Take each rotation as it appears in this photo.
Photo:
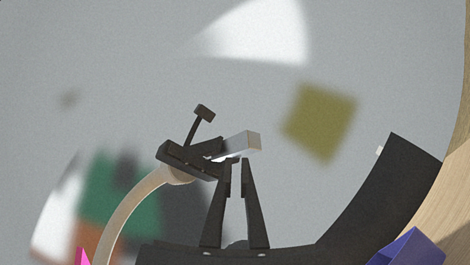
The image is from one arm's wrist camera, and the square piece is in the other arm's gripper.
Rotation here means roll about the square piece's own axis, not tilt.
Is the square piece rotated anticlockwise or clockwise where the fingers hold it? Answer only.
Anticlockwise
